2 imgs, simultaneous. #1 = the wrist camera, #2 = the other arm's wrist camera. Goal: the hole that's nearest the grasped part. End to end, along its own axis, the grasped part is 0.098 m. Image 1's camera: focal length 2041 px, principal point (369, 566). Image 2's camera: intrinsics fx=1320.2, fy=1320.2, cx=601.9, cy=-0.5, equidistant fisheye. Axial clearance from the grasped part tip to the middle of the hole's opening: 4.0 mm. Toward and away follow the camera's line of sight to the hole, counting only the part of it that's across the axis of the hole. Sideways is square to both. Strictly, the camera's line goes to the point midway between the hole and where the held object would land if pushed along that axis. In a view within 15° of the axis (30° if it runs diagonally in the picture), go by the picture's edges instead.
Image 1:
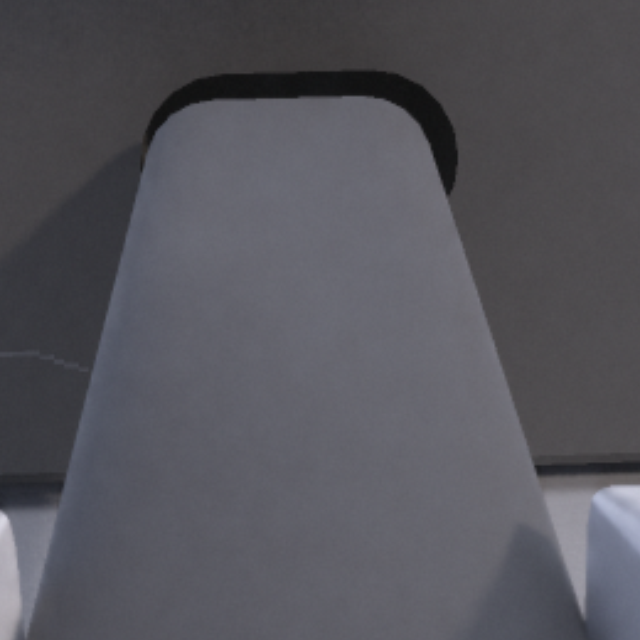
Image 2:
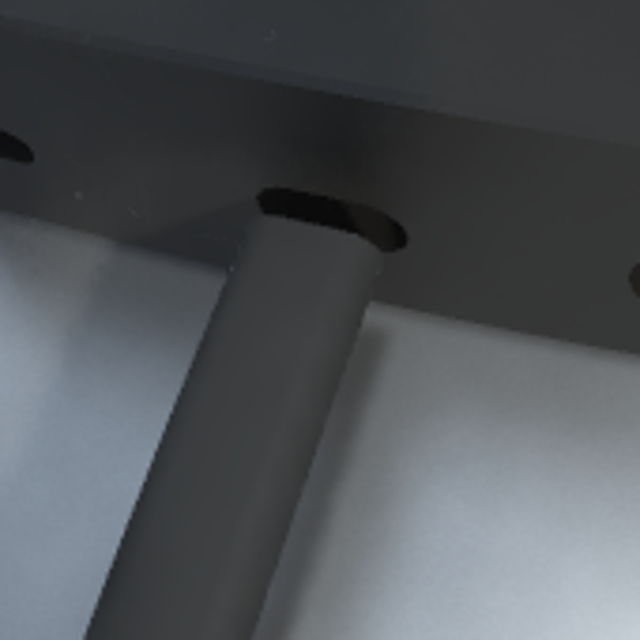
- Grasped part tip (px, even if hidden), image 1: (289, 168)
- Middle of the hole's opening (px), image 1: (299, 162)
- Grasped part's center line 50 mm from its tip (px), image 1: (296, 380)
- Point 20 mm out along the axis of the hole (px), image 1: (303, 227)
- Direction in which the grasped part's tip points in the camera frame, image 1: [-0.04, -0.41, 0.91]
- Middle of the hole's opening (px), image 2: (331, 220)
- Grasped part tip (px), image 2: (317, 239)
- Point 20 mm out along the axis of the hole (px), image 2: (287, 332)
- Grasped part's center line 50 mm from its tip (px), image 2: (202, 541)
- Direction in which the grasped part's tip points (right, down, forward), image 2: [0.22, -0.74, 0.64]
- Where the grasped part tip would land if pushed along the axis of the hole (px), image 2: (325, 217)
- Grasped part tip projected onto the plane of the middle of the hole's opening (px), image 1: (288, 156)

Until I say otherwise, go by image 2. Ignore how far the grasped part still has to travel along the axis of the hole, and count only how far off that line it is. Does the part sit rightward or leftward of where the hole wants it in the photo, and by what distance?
Leftward, 0.9 mm

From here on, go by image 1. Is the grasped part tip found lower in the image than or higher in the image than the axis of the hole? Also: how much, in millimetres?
Higher, 0.4 mm
